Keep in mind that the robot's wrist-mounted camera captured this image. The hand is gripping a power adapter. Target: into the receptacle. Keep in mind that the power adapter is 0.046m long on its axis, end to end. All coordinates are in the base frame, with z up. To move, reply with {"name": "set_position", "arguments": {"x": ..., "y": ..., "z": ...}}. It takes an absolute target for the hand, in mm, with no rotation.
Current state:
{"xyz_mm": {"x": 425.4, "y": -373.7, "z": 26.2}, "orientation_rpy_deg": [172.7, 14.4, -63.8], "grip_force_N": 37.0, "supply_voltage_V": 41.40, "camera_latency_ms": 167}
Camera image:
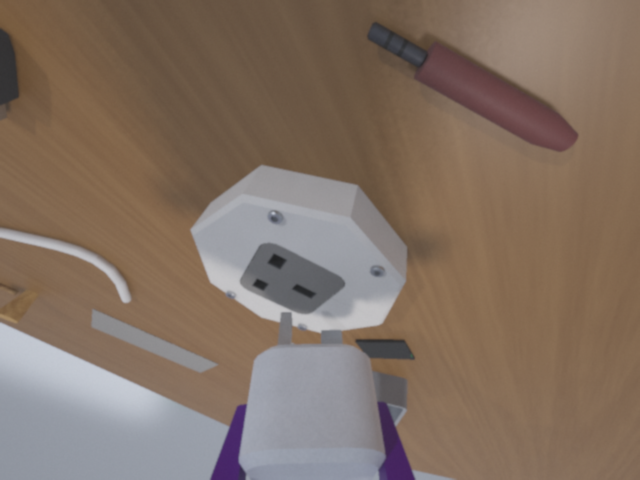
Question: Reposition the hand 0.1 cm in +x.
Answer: {"name": "set_position", "arguments": {"x": 426.4, "y": -373.7, "z": 26.2}}

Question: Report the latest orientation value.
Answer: [172.7, 14.4, -63.8]
